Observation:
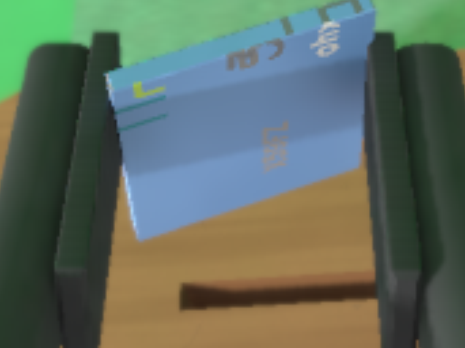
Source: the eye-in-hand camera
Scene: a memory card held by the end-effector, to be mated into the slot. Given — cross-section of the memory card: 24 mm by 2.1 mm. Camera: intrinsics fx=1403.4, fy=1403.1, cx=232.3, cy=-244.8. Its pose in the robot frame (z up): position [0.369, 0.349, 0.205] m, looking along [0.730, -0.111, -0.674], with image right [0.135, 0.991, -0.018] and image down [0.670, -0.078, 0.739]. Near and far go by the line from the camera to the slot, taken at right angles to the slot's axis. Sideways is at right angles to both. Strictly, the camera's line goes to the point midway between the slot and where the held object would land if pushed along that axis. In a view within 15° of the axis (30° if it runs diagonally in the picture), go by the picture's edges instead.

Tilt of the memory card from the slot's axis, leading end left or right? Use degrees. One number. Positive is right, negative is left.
-9

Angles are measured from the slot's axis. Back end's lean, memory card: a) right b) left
a

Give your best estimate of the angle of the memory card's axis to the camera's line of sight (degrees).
23°

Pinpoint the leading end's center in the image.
[247, 195]

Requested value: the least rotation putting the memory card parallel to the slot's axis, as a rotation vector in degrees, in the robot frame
[0, -2, 10]

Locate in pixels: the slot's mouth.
[292, 289]

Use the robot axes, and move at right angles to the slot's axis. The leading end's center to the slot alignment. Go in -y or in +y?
+y

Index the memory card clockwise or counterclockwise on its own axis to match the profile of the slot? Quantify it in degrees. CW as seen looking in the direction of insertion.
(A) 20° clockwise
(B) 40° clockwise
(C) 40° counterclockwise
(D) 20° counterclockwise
A

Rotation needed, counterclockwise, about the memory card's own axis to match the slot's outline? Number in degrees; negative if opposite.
-20

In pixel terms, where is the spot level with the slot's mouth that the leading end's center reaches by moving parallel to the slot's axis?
[271, 250]

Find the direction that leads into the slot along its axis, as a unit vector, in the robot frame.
[1.00, 0.06, 0.00]

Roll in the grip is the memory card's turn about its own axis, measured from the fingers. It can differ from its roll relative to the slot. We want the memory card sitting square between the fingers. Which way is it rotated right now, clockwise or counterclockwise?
Right now it's rotated counterclockwise, by 20°.

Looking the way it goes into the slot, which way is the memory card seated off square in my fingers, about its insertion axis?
Counterclockwise

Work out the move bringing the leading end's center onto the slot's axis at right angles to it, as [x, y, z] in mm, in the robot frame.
[-0.1, 2.3, 4.5]

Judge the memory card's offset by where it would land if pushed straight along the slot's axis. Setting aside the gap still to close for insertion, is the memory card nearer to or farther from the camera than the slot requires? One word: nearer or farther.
farther

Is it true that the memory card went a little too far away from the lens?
Yes

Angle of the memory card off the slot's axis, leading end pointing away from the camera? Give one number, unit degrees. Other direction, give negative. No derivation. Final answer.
5

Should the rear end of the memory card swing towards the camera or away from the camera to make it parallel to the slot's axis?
away

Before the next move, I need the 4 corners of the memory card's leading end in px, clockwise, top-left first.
[133, 223], [351, 150], [359, 167], [138, 242]

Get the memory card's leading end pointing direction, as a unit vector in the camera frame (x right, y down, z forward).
[0.02, 0.65, 0.76]

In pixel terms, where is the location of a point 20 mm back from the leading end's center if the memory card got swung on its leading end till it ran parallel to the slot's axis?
[206, 101]
